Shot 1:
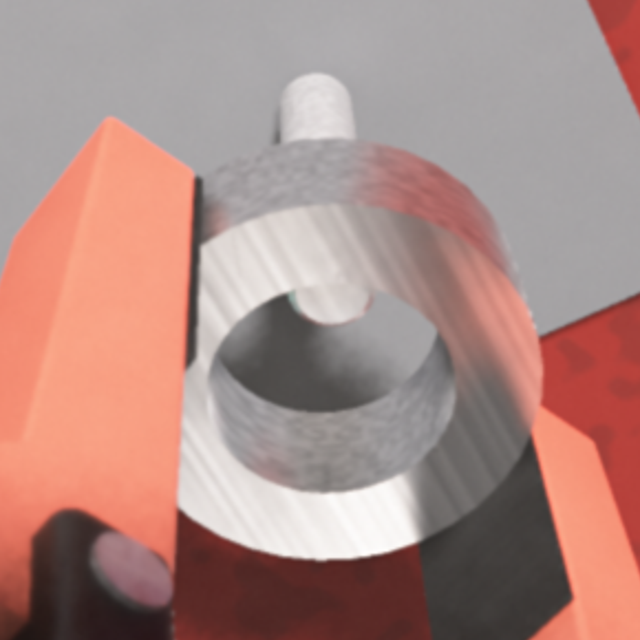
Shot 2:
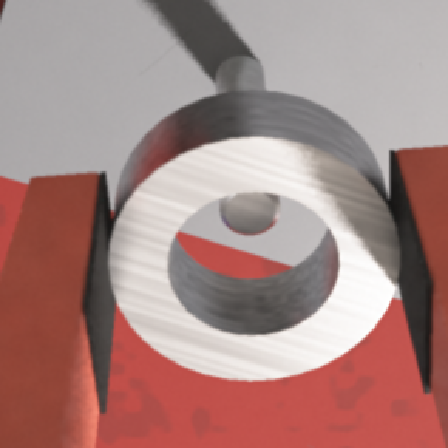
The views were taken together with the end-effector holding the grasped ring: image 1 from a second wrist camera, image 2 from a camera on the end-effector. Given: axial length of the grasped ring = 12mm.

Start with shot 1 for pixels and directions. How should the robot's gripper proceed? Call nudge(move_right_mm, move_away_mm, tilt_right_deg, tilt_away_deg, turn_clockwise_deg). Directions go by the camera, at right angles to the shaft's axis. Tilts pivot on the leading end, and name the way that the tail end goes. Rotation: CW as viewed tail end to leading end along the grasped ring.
nudge(0.9, -1.0, 0, 0, 0)
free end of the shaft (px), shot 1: [332, 291]
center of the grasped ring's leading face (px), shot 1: [323, 315]
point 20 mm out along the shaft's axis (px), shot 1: [345, 426]
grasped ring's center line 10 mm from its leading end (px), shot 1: [329, 380]
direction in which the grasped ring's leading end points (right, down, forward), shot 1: [0.02, -0.53, 0.85]
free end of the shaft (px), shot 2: [250, 212]
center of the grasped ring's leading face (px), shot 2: [250, 211]
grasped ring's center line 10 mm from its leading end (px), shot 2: [252, 258]
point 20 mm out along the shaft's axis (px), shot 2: [257, 309]
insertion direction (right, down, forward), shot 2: [0.03, -0.53, 0.85]
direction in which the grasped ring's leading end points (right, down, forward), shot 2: [0.03, -0.53, 0.85]
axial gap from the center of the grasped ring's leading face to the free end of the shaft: 2 mm
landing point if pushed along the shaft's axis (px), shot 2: [249, 202]
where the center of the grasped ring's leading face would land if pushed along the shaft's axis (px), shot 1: [322, 303]
